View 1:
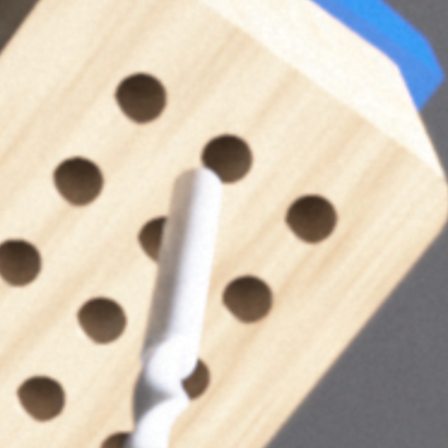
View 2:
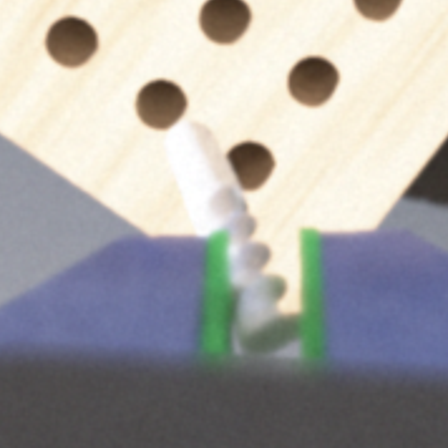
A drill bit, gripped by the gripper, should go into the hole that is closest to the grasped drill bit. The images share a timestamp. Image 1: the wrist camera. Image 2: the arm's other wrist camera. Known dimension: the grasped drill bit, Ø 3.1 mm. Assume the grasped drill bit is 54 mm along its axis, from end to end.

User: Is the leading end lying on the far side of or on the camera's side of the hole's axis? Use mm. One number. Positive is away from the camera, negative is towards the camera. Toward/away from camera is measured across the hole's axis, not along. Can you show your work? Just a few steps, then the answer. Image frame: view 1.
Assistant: View 1: leading end at x=196, y=187, hole at x=226, y=159
View 2: leading end at x=191, y=143, hole at x=161, y=104
Let g be the gap along the axis, d the offset away from view 1's camera, and s the offset to the right in view 1
s ≈ -2.2 mm
In view 1 it looks 1.5 mm out along the axis: 0.28 g + 0.96 d + 0.02 s = 1.5
In view 2 it looks 2.2 mm out along the axis: 0.27 g - 0.92 d + 0.28 s = 2.2
Solving: g = 8.0 mm, d = -0.7 mm
Answer: -0.7
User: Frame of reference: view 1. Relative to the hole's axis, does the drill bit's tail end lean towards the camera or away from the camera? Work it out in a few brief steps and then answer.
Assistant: Leading end at x=196, y=187
30 mm back along its center line: x=157, y=410
If it were straight, that would be at x=212, y=348
The difference has a component of 57.1 px away from the camera
At about 17.17 px/mm, that's 57.1 / 17.17 = 3.3 mm
Its tail end leans asin(3.3 / 30) = 6° that way, so its leading end points towards the camera
Answer: away
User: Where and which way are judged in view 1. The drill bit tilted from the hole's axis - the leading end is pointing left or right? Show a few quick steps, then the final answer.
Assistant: Leading end at x=196, y=187
30 mm back along its center line: x=157, y=410
If it were straight, that would be at x=212, y=348
The difference has a component of 62.4 px left
At about 18.52 px/mm, that's 62.4 / 18.52 = 3.4 mm
Its tail end leans asin(3.4 / 30) = 7° that way, so its leading end points right
Answer: right
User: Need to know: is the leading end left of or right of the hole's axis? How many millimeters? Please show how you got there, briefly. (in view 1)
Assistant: Leading end at x=196, y=187, hole at x=226, y=159
Gap along the axis ≈ 8.0 mm
Pushed straight in, it lands at x=193, y=153
Its miss has a component of 32.2 px left
Scale that way ≈ 14.71 px/mm
Offset = 32.2 / 14.71 = 2.2 mm
Answer: 2.2 mm left
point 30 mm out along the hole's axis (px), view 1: x=247, y=305
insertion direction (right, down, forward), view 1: [0.00, -0.36, 0.93]
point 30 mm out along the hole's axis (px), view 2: x=139, y=246
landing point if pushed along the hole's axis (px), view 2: x=195, y=110
